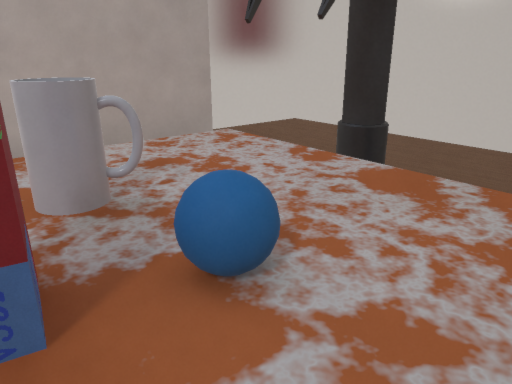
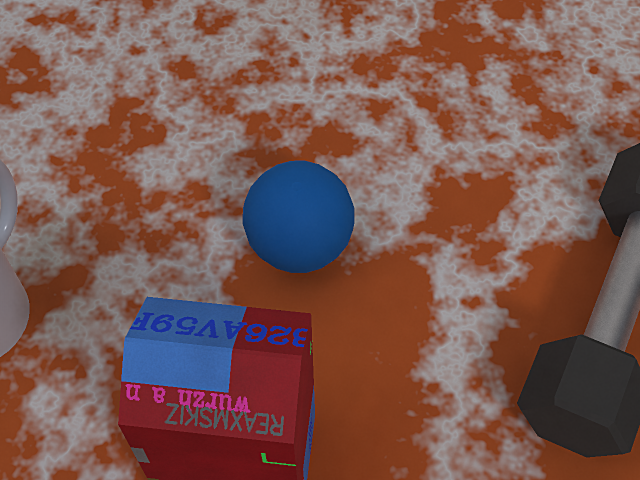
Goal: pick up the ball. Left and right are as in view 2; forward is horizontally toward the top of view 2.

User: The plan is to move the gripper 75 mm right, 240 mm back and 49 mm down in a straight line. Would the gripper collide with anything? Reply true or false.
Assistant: true
